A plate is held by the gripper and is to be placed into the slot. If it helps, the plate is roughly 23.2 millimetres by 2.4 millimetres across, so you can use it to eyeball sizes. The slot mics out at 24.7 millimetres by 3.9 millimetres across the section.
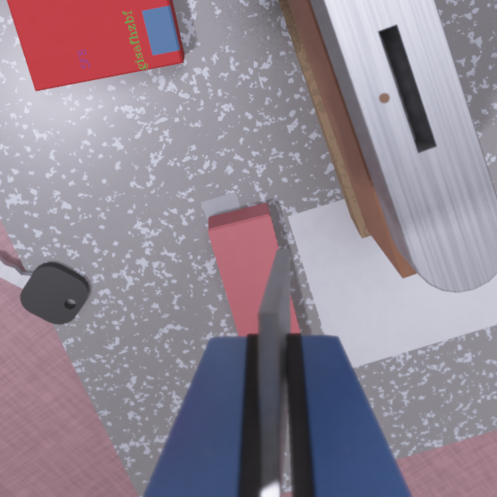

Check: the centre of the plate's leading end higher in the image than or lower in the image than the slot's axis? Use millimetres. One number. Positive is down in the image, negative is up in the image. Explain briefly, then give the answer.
Tip at (284,310), slot at (407,89)
Gap along the axis ≈ 8.2 mm
Pushed straight in, it lands at (282,296)
Its miss has a component of 206.6 px down in the image
Scale that way ≈ 5.03 px/mm
Offset = 206.6 / 5.03 = 41.1 mm
So: 41.1
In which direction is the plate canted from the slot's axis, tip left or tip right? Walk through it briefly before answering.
Tip at (284,310)
30 mm back along its center line: (275,368)
If it were straight, that would be at (290,384)
The difference has a component of 15.3 px left
At about 7.11 px/mm, that's 15.3 / 7.11 = 2.2 mm
Its back end leans asin(2.2 / 30) = 4° that way, so its tip points right
So: Right
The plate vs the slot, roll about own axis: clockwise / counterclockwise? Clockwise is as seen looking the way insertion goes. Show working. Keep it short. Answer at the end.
Across its tip, its midline runs from (277,310) to (290,310)
Matched to the slot, that would run from (278,312) to (290,308)
So it's rolled about 19° clockwise
So: Clockwise
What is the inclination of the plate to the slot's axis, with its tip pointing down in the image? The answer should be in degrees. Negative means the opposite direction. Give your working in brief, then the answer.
Tip at (284,310)
30 mm back along its center line: (275,368)
If it were straight, that would be at (290,384)
The difference has a component of 15.5 px up in the image
At about 6.74 px/mm, that's 15.5 / 6.74 = 2.3 mm
Its back end leans asin(2.3 / 30) = 4° that way, so its tip points down in the image
So: 4
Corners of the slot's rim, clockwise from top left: (377,31), (397,24), (437,146), (418,153)
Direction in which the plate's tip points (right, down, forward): [0.07, -0.06, 1.00]
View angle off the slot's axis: 13 degrees
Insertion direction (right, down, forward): [0.00, -0.14, 0.99]
